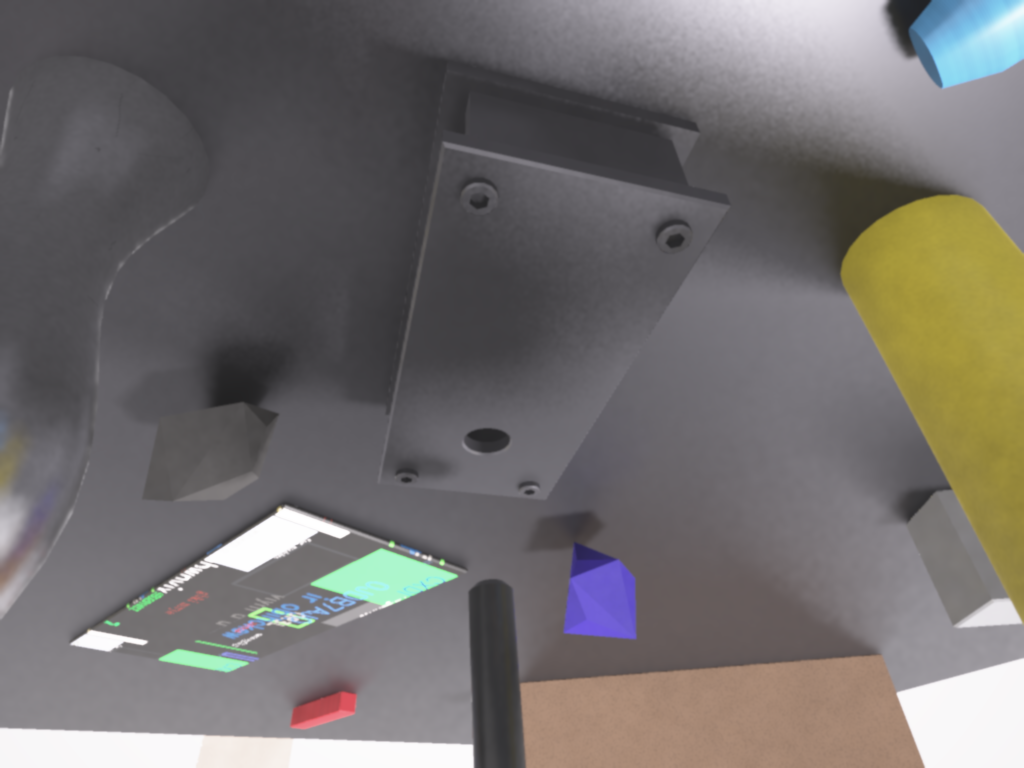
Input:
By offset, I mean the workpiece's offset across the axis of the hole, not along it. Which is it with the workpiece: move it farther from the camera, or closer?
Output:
Move it closer to the camera, 11.0 mm.
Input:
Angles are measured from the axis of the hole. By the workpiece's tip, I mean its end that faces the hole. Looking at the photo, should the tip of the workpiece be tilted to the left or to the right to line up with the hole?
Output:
To the right.
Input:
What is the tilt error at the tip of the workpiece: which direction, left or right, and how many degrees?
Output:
Left, 2°
